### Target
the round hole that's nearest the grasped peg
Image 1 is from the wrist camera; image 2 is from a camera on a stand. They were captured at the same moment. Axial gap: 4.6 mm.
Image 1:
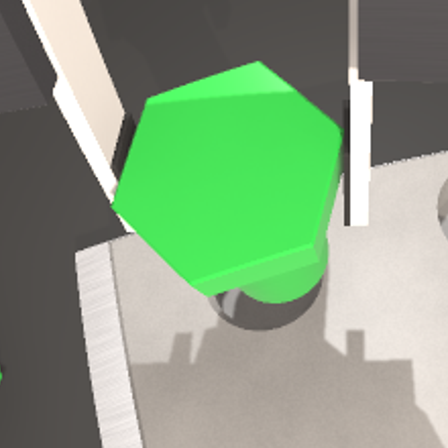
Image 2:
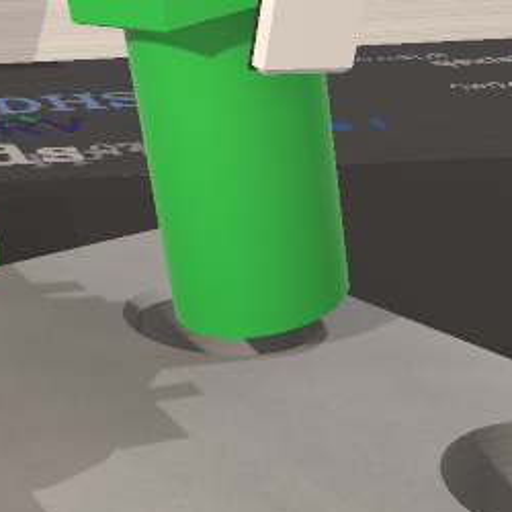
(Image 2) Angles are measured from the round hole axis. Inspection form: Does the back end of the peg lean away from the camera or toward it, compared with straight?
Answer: The back end leans 6.5° toward the camera.
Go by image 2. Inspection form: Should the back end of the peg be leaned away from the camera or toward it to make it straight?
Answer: The back end should be leaned 6.5° away from the camera.
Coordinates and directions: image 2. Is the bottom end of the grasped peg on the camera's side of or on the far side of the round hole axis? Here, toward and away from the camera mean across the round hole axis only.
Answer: Camera's side
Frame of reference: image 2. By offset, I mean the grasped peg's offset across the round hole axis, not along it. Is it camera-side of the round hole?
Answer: Yes.
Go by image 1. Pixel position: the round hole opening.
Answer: (263,274)
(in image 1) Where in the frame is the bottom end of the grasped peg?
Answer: (276,251)
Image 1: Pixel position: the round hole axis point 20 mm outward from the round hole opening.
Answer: (251,238)
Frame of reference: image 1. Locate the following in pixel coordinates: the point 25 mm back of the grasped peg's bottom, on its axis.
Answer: (261,226)
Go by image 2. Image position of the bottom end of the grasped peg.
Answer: (260,296)
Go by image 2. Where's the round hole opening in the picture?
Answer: (221,316)
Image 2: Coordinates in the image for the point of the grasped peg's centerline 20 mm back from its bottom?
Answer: (243,183)
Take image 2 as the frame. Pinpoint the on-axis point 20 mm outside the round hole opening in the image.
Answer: (233,200)
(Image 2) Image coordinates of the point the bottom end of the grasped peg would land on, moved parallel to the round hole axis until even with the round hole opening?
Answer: (257,322)
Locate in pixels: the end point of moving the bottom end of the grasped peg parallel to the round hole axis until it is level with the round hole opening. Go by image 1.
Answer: (278,259)
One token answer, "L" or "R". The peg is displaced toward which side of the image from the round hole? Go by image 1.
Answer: R
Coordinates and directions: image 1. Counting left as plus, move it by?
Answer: 5.2 mm
